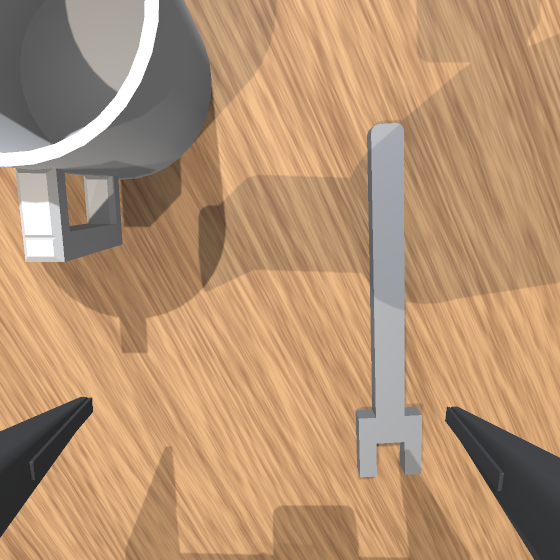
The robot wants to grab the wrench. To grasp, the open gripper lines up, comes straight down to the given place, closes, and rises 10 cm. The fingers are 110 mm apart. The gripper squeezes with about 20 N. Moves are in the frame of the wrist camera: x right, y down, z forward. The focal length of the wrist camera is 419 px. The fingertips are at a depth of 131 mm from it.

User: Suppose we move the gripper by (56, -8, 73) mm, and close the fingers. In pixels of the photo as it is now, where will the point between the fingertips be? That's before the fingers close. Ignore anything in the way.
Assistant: (389, 345)

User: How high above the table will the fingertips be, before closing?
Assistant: 5 mm

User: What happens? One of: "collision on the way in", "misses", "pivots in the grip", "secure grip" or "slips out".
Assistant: secure grip

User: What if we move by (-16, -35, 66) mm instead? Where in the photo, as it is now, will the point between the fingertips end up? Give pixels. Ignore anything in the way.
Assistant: (239, 291)

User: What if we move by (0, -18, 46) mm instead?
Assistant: (272, 332)
